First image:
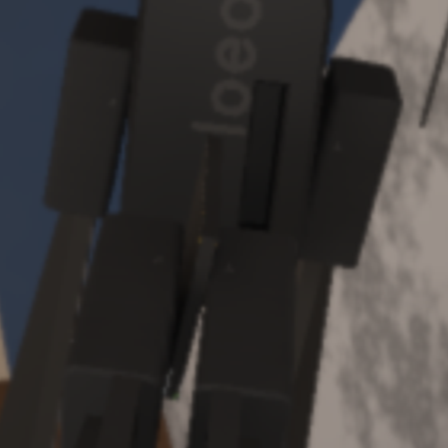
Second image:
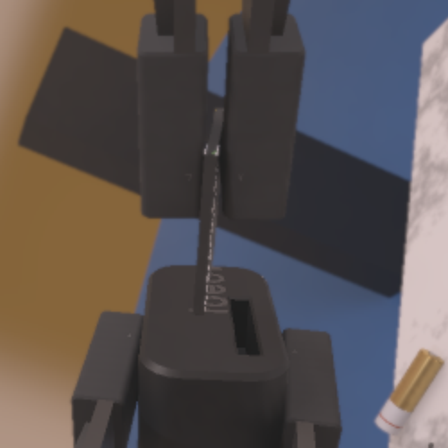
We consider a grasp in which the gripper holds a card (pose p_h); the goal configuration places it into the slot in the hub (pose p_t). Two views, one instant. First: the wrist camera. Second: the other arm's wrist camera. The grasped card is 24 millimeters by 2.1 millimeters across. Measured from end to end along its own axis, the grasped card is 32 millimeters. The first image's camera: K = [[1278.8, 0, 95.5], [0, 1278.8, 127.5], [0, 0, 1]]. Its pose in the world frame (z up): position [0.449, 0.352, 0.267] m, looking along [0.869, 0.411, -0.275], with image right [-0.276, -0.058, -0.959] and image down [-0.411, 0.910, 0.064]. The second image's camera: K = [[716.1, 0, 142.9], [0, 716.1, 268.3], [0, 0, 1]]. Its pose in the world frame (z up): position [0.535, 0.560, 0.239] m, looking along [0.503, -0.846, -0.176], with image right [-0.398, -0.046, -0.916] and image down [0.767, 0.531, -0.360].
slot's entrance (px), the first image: [261, 168]
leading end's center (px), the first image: [198, 208]
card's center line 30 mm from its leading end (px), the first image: [190, 313]
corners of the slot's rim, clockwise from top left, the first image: [257, 83], [286, 86], [265, 249], [238, 246]
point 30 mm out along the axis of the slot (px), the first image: [266, 230]
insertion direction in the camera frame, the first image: [0.11, -0.24, 0.96]
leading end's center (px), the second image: [204, 282]
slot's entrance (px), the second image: [244, 323]
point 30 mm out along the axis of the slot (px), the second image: [255, 185]
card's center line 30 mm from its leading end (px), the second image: [215, 139]
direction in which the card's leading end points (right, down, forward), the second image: [-0.02, 0.86, 0.51]
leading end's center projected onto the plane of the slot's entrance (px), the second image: [201, 330]
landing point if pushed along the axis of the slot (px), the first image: [200, 187]
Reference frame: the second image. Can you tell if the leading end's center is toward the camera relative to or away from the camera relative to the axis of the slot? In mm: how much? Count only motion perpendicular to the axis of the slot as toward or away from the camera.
toward, 4.9 mm
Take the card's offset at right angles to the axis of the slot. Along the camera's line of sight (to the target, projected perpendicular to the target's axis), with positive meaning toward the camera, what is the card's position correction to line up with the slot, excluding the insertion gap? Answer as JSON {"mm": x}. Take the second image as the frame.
{"mm": -4.9}
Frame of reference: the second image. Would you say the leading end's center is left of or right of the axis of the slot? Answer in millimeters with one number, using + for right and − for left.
-8.8
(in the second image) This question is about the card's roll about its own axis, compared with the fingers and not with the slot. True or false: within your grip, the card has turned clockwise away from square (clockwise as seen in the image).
True
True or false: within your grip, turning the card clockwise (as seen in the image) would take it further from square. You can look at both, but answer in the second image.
True
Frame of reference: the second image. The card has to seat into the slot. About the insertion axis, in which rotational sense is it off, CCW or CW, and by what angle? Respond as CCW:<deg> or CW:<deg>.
CW:6
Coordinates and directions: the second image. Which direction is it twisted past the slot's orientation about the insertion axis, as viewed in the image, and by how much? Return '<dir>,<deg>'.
clockwise,6
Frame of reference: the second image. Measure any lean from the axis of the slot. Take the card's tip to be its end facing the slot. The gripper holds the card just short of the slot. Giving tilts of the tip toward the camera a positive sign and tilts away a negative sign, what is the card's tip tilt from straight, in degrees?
-8°
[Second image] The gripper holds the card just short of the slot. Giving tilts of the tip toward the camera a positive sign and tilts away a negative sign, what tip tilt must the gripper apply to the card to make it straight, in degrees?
+8°
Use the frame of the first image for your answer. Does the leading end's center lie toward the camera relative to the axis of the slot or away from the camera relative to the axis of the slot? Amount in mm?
away, 3.3 mm
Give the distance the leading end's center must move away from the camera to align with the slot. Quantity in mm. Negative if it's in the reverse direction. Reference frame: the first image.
-3.3
